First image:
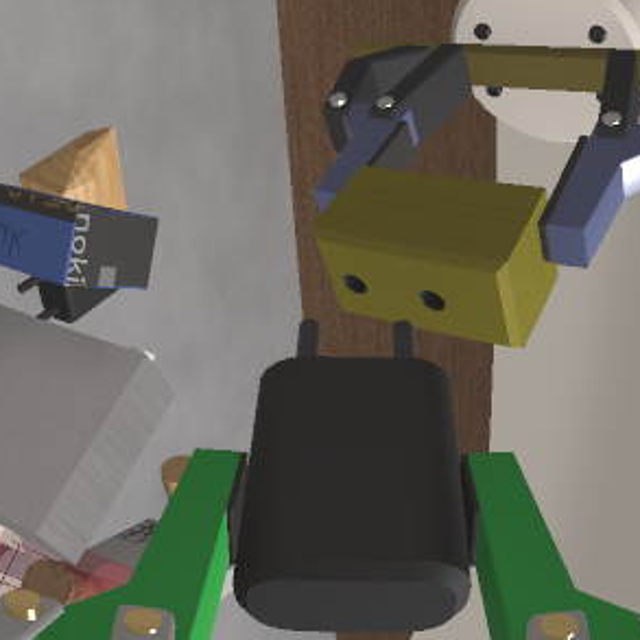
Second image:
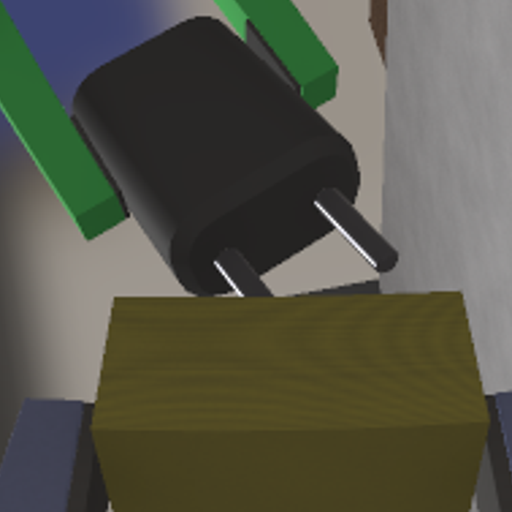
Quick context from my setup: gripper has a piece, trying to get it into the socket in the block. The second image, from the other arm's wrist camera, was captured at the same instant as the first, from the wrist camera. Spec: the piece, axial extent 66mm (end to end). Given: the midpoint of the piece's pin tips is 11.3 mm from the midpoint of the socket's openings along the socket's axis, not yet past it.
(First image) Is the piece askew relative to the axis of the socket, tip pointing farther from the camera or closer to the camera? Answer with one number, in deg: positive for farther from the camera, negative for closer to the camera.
+21
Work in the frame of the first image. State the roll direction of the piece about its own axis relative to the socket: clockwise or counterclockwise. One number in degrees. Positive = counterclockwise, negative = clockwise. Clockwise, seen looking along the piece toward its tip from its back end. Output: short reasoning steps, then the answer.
Across its tip, its midline runs from (299, 324) to (412, 325)
Matched to the socket, that would run from (301, 334) to (411, 316)
So it's rolled about 14° clockwise
Answer: -14
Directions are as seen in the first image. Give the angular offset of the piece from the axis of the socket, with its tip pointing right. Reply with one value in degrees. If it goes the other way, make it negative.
-22
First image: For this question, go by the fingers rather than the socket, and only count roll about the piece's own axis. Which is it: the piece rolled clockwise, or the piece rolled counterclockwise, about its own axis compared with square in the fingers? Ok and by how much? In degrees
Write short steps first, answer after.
Across its tip, its midline runs from (299, 324) to (412, 325)
Square in the fingers, that would run from (299, 324) to (412, 325)
So it's rolled about 0°
Answer: 0°
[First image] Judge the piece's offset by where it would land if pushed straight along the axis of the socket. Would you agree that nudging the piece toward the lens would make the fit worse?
No
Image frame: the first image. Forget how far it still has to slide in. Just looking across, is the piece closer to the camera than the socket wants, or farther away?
farther away
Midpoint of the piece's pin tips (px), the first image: (356, 325)
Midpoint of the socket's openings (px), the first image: (392, 292)
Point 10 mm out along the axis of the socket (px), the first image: (370, 325)
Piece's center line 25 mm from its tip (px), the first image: (354, 416)
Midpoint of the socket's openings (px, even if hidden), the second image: (323, 356)
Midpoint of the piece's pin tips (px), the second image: (337, 297)
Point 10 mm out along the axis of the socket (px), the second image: (321, 306)
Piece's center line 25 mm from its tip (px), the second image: (254, 201)
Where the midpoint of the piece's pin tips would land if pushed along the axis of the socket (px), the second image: (342, 353)
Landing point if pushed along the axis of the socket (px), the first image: (381, 288)
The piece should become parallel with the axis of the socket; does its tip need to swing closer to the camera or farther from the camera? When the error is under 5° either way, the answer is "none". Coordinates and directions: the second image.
Closer
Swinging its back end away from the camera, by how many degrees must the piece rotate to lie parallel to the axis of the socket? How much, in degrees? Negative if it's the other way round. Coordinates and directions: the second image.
+6
